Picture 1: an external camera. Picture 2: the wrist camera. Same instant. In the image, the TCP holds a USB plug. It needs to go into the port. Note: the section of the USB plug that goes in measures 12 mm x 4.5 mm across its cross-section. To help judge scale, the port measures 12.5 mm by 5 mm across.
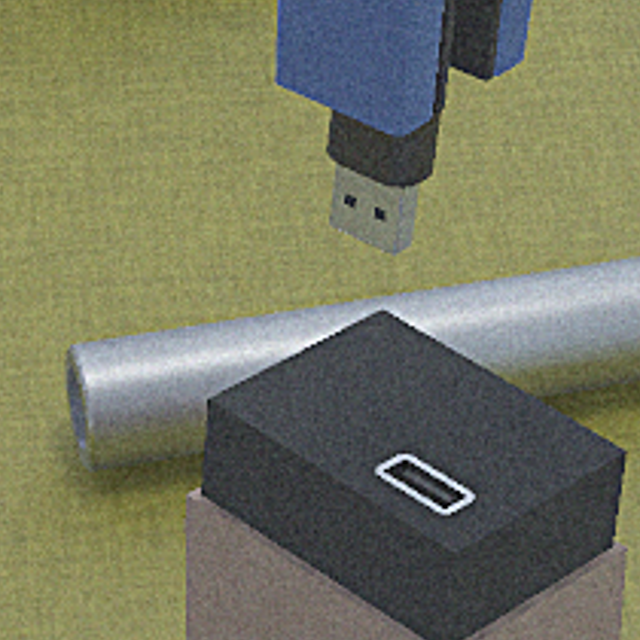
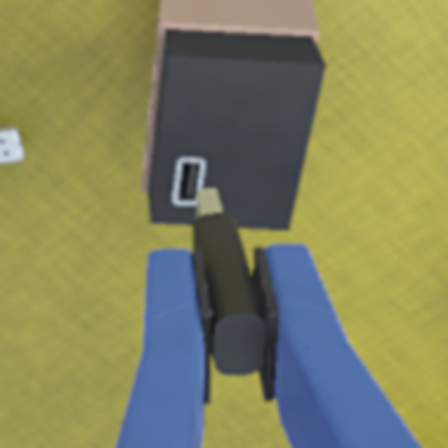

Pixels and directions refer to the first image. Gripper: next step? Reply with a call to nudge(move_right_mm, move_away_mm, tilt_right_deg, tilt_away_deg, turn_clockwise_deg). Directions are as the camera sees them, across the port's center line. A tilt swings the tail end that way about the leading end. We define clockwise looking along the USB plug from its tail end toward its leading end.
nudge(11.8, -9.0, -1, -2, 7)

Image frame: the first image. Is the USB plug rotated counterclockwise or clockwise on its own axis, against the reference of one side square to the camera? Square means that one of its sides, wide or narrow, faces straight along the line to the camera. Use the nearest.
Clockwise

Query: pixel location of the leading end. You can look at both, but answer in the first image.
(369, 236)

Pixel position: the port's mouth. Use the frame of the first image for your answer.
(424, 483)

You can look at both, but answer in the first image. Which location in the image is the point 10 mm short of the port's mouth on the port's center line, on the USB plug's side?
(431, 428)

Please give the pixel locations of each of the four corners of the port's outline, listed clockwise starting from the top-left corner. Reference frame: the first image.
(382, 471), (405, 458), (467, 496), (444, 509)

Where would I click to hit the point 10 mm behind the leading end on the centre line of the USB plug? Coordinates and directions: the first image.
(377, 176)

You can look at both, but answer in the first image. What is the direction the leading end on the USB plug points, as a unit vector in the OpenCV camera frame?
[-0.12, 0.87, 0.48]

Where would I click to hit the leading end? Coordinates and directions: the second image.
(206, 210)

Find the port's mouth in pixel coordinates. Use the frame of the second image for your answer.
(188, 181)

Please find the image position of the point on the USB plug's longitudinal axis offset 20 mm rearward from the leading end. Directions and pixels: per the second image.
(219, 262)

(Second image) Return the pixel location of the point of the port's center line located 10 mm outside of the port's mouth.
(191, 202)

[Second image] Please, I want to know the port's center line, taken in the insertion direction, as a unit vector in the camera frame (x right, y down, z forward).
[0.05, -0.56, 0.83]

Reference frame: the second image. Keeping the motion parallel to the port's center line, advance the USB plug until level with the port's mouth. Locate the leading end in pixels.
(193, 133)

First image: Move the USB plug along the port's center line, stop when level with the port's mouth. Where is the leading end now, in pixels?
(349, 440)

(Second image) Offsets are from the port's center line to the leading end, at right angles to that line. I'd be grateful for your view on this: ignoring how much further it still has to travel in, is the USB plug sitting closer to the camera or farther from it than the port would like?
closer
